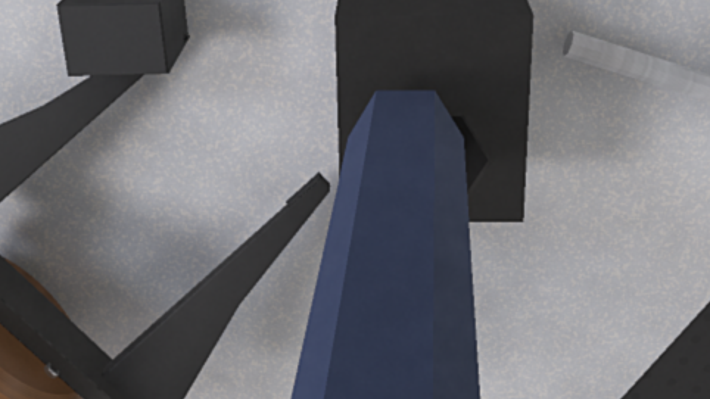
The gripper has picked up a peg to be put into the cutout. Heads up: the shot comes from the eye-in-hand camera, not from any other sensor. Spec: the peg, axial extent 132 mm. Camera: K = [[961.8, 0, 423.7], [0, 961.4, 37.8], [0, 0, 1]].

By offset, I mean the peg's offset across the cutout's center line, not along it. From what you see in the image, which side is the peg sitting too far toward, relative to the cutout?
The left

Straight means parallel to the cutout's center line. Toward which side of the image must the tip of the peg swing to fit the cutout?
Left

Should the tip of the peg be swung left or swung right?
It should be swung left.

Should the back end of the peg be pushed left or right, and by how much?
Right, 2.3°

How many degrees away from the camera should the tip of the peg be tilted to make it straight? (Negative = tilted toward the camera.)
-3.1°

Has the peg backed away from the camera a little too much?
No

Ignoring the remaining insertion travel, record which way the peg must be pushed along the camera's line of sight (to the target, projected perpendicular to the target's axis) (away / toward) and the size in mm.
Away, 13.8 mm

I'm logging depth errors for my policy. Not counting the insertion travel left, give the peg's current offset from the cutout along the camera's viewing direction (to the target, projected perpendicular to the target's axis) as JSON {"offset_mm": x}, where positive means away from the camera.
{"offset_mm": -13.8}
